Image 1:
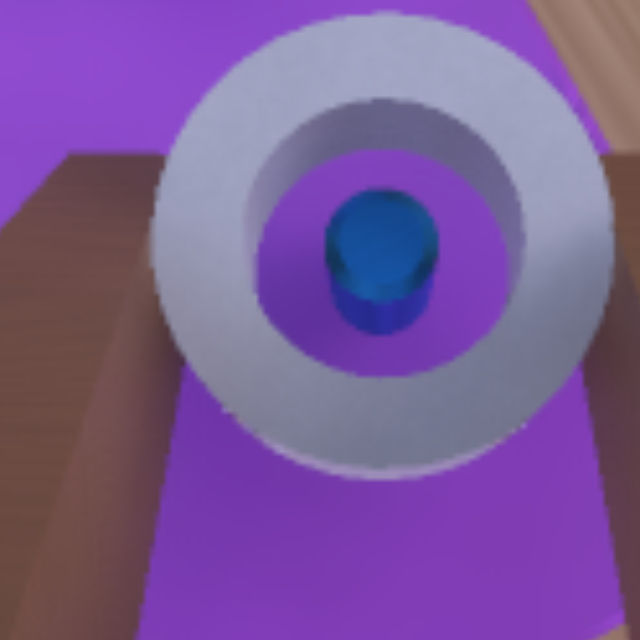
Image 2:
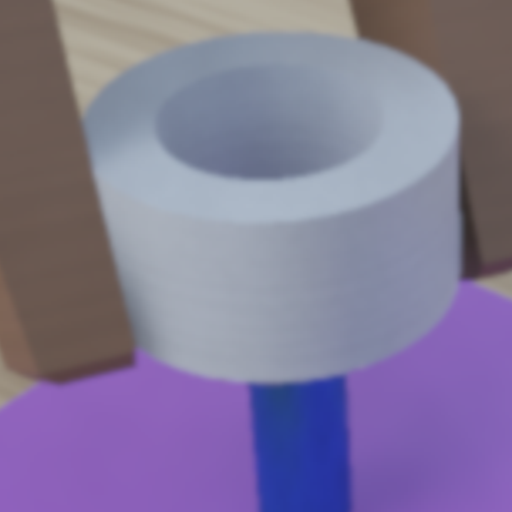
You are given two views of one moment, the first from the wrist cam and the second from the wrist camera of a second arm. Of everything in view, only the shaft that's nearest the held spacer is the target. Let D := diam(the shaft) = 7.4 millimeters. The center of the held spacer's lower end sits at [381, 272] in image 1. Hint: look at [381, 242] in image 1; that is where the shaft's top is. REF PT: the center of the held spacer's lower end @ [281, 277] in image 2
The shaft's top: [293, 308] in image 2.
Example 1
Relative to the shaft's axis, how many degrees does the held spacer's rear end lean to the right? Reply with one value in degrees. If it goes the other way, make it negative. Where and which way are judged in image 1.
0

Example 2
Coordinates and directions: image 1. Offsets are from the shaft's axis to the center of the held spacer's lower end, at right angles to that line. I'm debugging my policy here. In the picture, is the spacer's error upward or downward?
Downward

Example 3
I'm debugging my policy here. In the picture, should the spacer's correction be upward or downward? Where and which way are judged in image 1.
Upward
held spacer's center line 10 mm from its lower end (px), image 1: [383, 246]
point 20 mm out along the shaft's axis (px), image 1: [382, 180]
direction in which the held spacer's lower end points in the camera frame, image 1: [-0.01, 0.27, 0.96]
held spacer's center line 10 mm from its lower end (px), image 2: [273, 160]
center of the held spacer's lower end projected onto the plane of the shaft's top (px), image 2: [282, 293]
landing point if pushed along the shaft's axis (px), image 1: [381, 276]

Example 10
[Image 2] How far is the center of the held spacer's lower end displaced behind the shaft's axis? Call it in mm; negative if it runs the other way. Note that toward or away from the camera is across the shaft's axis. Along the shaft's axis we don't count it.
2.1
